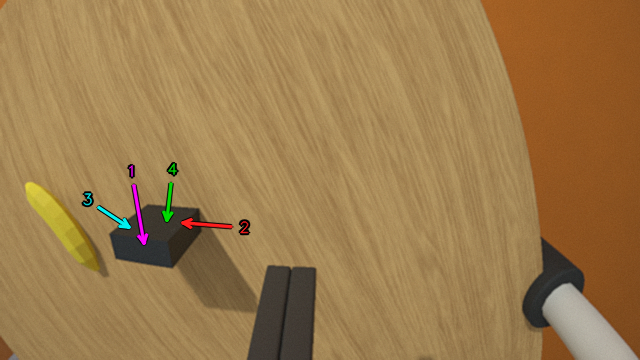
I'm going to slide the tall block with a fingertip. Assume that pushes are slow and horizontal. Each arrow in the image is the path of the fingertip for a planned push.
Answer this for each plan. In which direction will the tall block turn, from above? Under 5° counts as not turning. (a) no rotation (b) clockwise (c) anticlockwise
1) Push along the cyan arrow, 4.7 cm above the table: a
